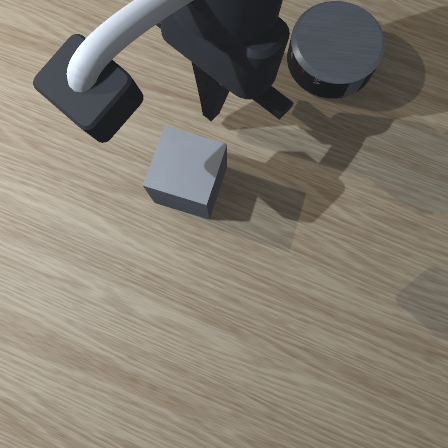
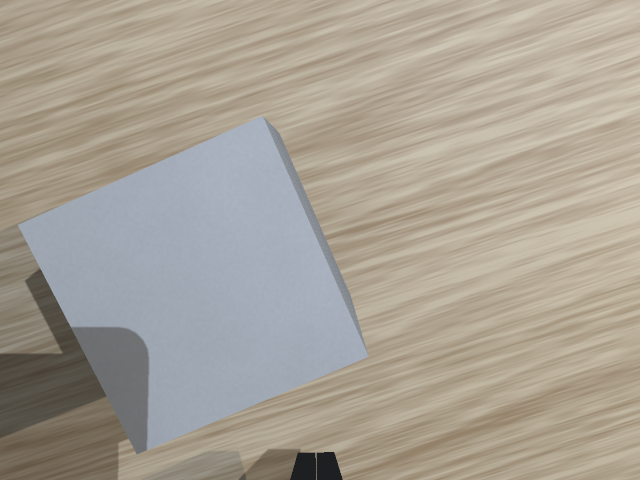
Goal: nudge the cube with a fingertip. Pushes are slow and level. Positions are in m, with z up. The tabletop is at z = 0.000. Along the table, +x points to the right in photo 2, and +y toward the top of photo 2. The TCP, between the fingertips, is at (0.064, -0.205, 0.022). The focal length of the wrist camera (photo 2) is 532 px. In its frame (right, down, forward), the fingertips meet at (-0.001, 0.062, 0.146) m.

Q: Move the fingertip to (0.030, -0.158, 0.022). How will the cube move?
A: It slides, and turns clockwise by about 30° (seen from above).

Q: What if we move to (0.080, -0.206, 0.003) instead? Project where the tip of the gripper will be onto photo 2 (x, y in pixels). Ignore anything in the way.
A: (365, 435)

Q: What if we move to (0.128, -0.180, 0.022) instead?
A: (552, 379)

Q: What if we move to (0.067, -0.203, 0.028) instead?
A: (327, 471)
